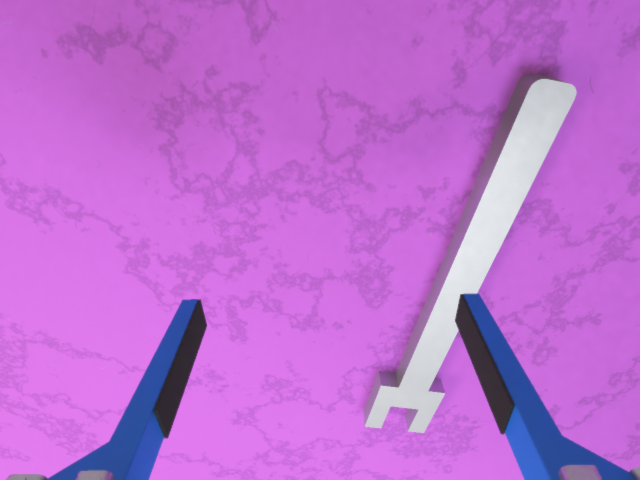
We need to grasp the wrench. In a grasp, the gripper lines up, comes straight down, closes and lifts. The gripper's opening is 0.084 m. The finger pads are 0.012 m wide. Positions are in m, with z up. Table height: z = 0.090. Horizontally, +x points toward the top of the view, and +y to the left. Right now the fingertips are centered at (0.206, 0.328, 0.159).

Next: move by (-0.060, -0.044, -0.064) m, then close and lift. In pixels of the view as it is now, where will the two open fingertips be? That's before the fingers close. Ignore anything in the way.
(330, 314) and (483, 311)

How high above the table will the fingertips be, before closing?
0.005 m

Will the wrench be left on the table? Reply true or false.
false

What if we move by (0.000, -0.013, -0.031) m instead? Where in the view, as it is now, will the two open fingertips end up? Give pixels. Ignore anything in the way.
(257, 259) and (468, 254)

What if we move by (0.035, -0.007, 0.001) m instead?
(207, 221) and (505, 213)
